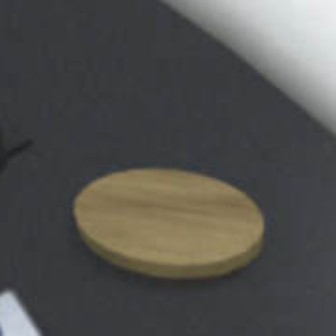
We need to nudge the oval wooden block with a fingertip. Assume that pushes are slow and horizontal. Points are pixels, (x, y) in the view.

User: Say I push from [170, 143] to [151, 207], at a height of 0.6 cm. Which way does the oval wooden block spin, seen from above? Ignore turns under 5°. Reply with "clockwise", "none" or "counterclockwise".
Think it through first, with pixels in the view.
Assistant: In the view, it goes mostly down.
The center of mass is at [169, 222].
The push's line passes left of the center of mass.
Pushing down, left of the center of mass, turns it counterclockwise.
Answer: counterclockwise
